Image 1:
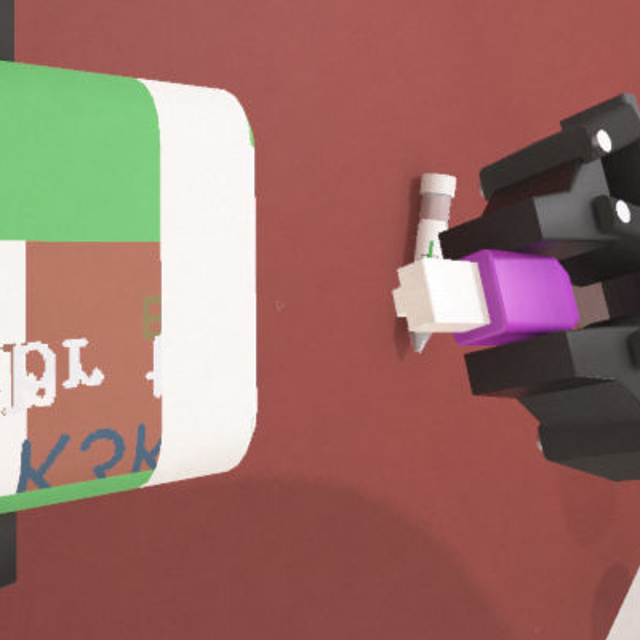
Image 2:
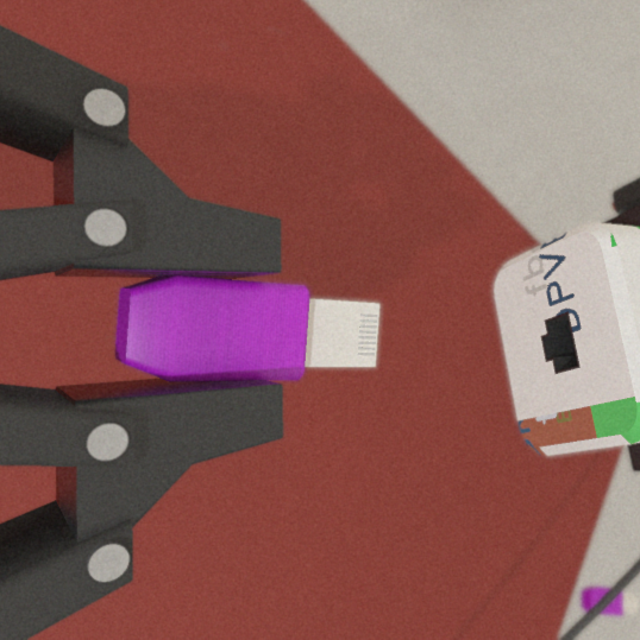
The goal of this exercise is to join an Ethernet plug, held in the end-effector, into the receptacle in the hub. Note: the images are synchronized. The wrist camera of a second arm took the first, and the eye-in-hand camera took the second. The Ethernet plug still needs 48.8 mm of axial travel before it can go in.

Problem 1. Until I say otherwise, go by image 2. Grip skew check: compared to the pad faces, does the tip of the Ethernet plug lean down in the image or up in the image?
down
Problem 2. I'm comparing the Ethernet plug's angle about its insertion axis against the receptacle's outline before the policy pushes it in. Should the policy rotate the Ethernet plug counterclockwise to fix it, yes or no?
Yes.
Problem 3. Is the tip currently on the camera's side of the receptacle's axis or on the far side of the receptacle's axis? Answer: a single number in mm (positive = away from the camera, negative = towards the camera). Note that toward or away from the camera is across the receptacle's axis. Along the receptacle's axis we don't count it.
2.3
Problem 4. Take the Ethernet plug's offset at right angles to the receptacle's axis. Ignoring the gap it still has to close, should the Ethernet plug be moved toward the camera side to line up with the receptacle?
Yes
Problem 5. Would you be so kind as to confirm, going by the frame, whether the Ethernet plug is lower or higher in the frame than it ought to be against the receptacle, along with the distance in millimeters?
Higher, 3.8 mm
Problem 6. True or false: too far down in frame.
False
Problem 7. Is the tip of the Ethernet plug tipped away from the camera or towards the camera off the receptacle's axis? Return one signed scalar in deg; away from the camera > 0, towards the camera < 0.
-1
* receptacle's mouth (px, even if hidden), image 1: (184,276)
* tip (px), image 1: (415,294)
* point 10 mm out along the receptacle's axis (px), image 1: (241,275)
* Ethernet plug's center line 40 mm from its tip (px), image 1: (551,301)
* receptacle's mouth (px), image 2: (561,343)
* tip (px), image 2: (369,333)
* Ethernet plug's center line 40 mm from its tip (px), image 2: (134,325)
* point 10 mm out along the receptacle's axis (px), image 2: (530,345)
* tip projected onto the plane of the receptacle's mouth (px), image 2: (553,327)
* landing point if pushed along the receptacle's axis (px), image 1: (178,306)
